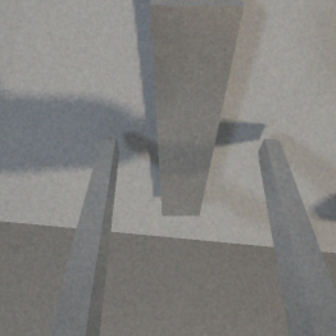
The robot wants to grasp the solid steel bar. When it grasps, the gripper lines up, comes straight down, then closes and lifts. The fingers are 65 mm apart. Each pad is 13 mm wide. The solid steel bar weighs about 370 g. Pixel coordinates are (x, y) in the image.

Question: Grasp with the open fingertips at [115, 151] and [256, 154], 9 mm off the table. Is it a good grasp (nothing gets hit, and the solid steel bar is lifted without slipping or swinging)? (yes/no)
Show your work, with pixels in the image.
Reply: Way in: clear.
The fingers overlap it by 3 mm from their tips.
Width at the pads: 23 mm
Once gripped, the pads press on it head-on.
Weight: about 370 g
Center of mass: [185, 143], 3 mm horizontally from the middle of where it's gripped
The pads can hold that.
Answer: yes
